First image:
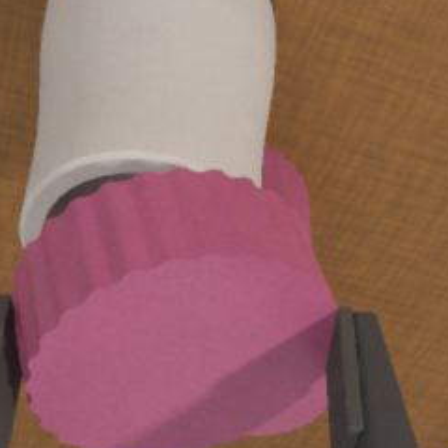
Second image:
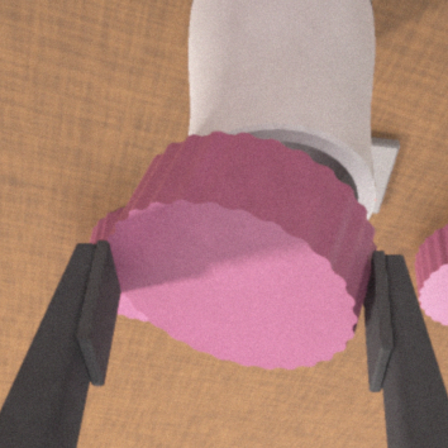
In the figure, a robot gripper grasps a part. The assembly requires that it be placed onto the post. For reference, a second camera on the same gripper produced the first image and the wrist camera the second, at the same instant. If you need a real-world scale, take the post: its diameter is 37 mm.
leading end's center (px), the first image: (164, 285)
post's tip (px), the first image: (142, 248)
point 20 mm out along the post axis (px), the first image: (132, 351)
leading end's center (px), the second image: (258, 228)
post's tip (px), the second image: (279, 202)
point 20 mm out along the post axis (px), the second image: (277, 284)
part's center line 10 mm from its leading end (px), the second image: (241, 268)
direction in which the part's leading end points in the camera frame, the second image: [0.24, -0.77, 0.59]
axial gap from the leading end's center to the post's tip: 0.0072 m
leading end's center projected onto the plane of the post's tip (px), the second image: (259, 200)
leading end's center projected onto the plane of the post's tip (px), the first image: (167, 251)
